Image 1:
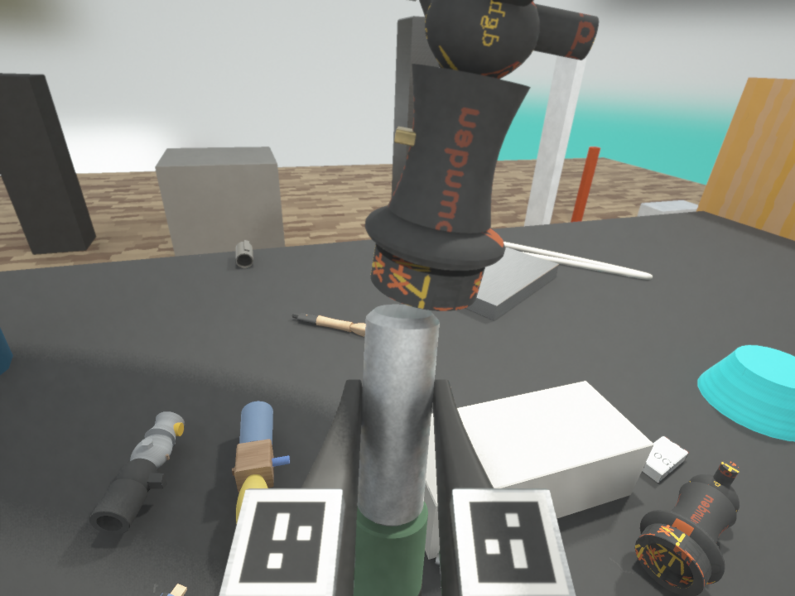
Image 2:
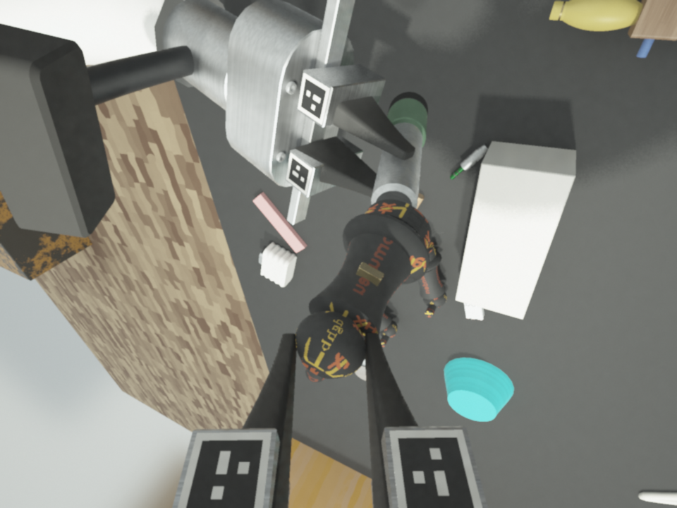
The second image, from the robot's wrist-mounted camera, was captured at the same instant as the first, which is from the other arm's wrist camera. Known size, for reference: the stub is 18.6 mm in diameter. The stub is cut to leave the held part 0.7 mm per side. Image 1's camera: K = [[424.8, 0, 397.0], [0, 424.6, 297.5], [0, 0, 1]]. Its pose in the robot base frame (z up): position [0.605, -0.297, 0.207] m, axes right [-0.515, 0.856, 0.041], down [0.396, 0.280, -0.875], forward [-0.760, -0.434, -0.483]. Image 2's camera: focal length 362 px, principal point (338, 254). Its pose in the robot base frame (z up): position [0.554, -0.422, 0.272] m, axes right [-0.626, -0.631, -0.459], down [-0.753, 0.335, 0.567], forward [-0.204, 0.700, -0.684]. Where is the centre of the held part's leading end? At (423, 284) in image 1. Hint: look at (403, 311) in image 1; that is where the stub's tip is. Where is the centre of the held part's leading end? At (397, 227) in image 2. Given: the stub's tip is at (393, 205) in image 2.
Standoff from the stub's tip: 6.3 mm
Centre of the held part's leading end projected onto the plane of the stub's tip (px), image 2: (398, 217)
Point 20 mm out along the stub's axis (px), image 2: (388, 239)
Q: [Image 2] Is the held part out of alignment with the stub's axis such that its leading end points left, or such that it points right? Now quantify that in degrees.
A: Right, 16 deg
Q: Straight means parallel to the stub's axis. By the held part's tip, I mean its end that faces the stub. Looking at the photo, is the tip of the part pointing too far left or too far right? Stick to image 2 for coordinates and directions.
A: It's pointing too far right.
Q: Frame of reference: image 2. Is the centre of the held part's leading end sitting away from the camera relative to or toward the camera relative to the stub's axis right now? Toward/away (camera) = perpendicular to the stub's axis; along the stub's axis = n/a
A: Away
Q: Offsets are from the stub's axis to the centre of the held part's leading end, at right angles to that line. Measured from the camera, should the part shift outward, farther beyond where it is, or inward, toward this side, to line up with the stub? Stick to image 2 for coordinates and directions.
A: Inward
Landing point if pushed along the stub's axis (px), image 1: (421, 308)
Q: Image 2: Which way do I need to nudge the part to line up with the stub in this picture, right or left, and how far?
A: Left, 2.7 mm
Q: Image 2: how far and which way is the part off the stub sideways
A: 2.7 mm right
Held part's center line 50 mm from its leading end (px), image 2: (340, 327)
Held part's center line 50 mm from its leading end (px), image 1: (472, 66)
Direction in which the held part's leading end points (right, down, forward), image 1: [-0.17, 0.88, 0.45]
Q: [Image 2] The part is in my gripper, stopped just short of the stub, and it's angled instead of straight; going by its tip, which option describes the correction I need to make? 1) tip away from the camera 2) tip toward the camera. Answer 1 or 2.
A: 1
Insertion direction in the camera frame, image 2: [0.20, -0.69, 0.69]
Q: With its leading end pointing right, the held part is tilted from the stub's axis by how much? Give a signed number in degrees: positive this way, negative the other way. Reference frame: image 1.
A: -7
